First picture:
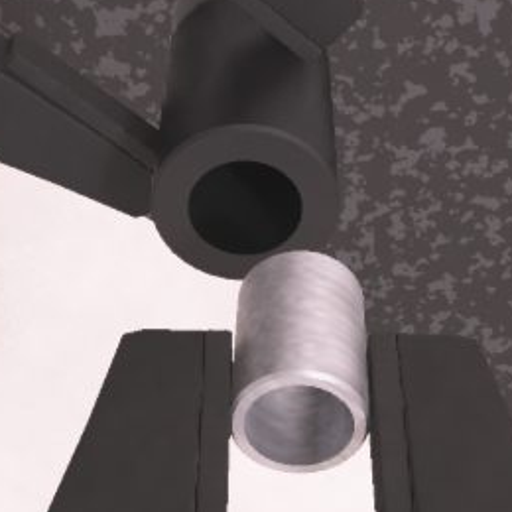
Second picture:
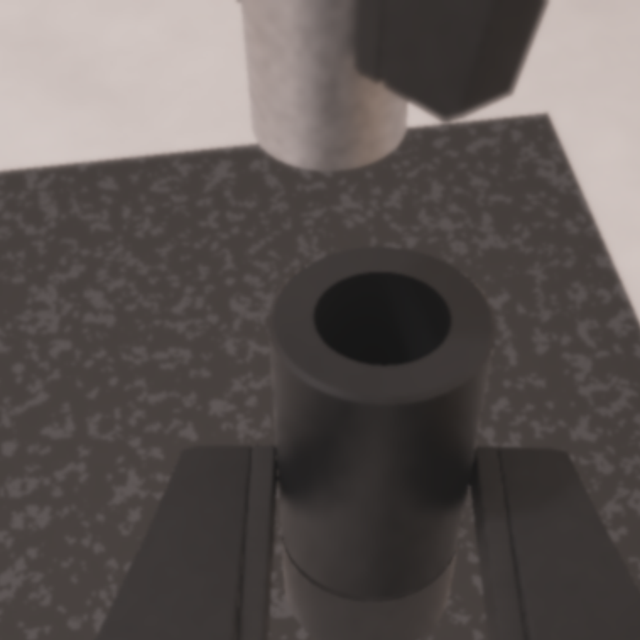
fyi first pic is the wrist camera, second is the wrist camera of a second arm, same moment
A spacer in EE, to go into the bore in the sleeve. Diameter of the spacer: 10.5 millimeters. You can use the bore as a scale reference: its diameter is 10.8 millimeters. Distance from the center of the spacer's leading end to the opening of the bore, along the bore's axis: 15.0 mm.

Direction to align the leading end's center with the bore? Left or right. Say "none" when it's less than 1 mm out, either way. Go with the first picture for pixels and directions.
Left

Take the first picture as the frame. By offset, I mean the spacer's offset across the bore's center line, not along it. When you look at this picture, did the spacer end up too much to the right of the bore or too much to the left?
right

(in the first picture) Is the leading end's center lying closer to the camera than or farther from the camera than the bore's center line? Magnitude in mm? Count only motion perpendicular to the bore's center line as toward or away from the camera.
Closer, 1.1 mm

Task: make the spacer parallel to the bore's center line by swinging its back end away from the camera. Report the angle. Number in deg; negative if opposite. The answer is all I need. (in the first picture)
3

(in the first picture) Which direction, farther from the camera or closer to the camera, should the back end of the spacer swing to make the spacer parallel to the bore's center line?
Farther
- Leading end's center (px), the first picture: (300,302)
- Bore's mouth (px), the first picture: (245,209)
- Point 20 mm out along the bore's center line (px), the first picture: (241,352)
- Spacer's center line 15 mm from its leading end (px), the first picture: (298,425)
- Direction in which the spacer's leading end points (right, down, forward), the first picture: [0.04, -0.65, 0.76]
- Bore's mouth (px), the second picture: (382,316)
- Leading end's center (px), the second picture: (329,121)
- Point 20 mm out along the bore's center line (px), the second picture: (396,73)
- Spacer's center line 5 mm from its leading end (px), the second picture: (328,51)
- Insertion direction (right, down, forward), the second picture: [-0.01, 0.60, 0.80]
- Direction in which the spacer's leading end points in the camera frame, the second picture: [0.00, 0.56, 0.83]
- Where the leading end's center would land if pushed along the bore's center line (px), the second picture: (329,293)
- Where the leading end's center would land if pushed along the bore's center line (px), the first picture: (297,199)

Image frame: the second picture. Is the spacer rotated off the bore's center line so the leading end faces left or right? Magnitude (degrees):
Right, 1 degree
